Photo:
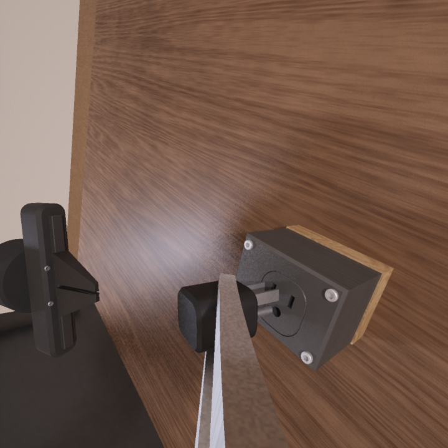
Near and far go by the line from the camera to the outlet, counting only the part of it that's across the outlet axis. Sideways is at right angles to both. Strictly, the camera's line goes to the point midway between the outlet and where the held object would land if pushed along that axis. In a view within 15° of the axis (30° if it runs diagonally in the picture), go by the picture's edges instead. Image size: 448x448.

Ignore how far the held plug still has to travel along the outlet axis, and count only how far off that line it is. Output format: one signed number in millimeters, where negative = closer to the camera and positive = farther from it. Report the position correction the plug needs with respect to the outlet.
-3.2

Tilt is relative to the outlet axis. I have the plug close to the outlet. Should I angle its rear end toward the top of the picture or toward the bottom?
Bottom

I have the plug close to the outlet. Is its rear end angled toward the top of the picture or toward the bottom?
Top

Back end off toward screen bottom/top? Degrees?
Toward screen top, 7°

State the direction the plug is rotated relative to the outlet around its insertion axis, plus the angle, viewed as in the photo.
counterclockwise, 16°

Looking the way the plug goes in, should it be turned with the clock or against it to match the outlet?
With it

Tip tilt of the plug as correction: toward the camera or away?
As correction, the tip should be tilted 13° away from the camera.

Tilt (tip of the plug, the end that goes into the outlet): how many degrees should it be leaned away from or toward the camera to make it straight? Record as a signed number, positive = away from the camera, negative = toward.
13°

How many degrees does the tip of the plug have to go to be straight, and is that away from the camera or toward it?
13°, away from the camera

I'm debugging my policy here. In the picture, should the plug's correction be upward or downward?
Downward

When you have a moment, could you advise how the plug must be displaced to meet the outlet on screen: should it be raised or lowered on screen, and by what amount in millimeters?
Lowered, 3.6 mm
